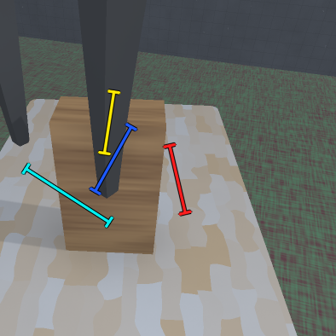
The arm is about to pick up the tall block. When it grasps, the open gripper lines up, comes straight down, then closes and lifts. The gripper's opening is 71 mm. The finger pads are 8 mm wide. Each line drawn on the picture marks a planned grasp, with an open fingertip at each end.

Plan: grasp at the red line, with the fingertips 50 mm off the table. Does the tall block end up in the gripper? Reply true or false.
false
